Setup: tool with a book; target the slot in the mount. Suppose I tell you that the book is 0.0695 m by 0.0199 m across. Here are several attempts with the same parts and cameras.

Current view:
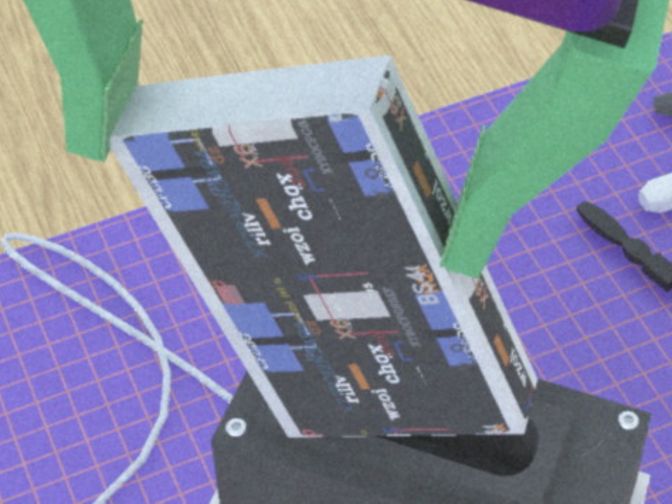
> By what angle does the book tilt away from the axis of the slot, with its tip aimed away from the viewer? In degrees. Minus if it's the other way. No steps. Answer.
-7
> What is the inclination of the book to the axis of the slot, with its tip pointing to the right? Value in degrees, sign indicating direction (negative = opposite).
21
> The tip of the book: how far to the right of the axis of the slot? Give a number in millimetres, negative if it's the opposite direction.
0
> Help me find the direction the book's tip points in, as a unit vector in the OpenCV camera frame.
[0.34, 0.72, 0.61]

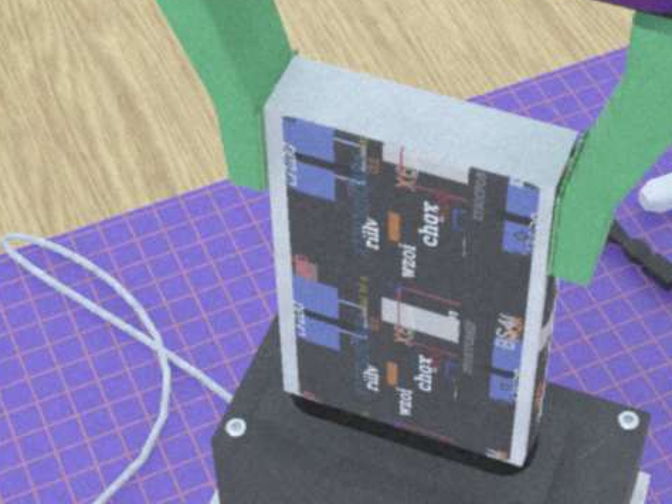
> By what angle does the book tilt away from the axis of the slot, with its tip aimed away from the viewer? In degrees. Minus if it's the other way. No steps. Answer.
0
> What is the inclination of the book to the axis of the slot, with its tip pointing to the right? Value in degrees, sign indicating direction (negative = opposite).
0
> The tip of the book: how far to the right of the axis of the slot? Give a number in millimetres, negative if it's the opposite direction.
0
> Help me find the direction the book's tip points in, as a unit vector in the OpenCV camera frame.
[-0.01, 0.67, 0.74]

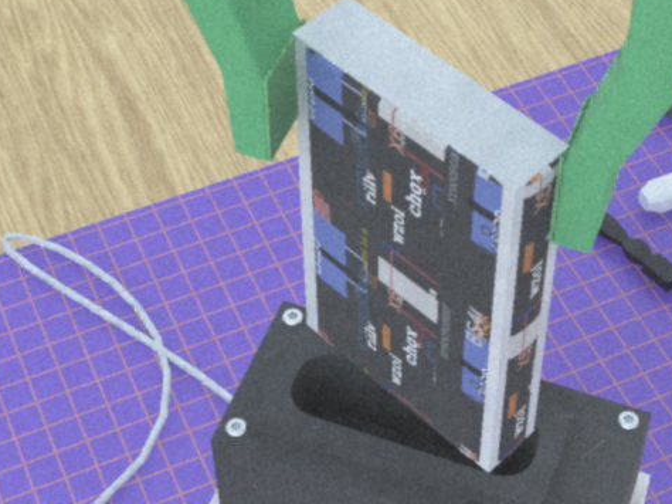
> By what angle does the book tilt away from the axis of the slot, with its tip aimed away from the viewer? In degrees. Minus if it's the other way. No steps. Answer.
0
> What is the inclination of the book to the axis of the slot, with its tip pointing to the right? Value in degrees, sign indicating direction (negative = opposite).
0
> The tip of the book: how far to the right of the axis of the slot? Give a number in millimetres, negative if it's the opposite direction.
1
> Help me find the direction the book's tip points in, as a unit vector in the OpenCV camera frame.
[-0.01, 0.67, 0.74]

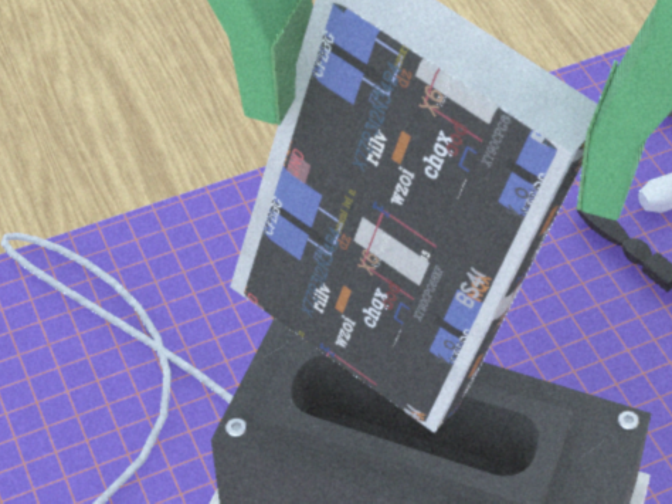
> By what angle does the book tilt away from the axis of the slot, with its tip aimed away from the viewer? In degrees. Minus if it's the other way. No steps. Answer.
0
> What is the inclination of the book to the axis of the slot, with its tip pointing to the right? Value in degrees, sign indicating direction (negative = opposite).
-14
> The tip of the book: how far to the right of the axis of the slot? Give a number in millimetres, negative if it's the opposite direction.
-17
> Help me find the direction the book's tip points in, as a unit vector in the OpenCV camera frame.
[-0.25, 0.65, 0.72]

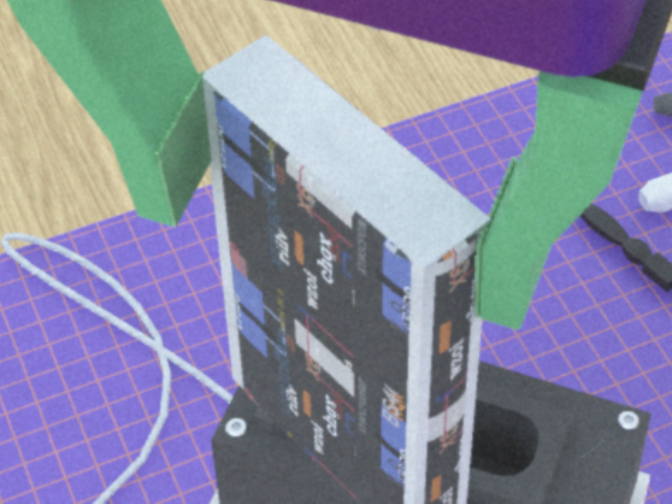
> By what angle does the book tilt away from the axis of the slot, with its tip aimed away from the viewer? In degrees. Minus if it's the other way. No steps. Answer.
1
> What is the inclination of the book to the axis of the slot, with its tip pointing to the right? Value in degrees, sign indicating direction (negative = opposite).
0
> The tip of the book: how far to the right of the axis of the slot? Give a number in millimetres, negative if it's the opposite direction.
-18
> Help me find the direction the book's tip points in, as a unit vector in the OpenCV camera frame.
[-0.01, 0.66, 0.75]

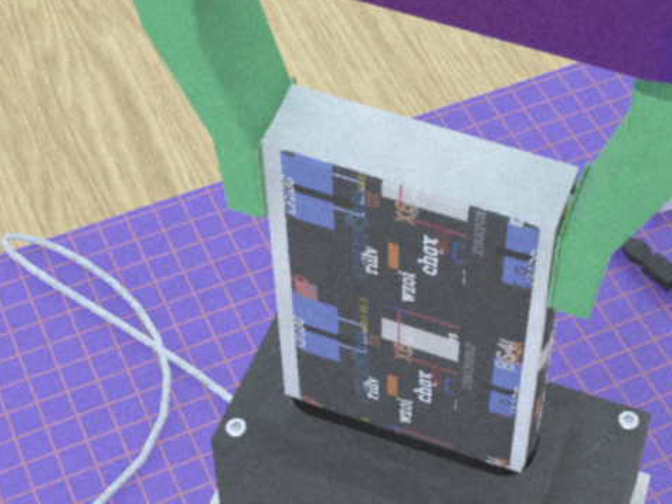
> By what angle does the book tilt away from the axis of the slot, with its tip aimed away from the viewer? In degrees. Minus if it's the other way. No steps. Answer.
4
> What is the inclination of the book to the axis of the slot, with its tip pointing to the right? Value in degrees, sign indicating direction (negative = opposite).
0
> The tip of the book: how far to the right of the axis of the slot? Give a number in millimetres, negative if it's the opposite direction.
0
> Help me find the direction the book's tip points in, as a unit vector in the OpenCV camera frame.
[0.00, 0.61, 0.79]

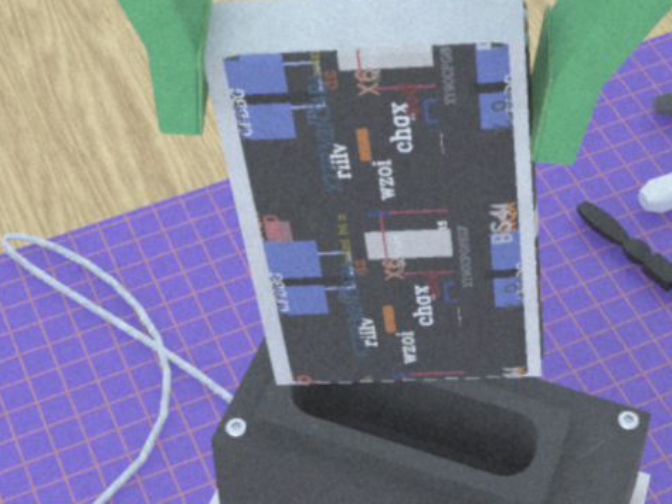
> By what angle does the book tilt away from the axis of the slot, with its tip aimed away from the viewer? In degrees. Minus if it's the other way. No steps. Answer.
-4
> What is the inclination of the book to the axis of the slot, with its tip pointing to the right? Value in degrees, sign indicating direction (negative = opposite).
6
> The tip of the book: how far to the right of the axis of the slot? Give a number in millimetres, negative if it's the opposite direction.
-1
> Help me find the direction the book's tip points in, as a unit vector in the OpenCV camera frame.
[0.09, 0.71, 0.69]

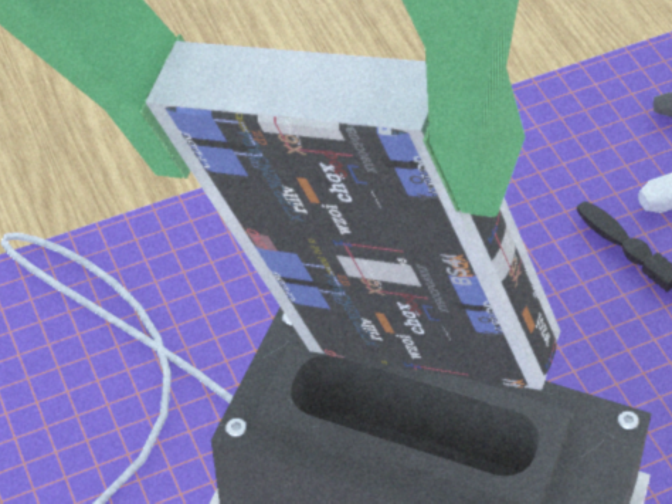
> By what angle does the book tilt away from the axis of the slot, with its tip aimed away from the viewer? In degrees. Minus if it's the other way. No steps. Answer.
5
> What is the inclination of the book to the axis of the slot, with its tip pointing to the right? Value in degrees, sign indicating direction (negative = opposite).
17
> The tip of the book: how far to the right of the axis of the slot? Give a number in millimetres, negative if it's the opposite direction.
5
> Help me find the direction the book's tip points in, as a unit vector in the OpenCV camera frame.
[0.29, 0.58, 0.76]
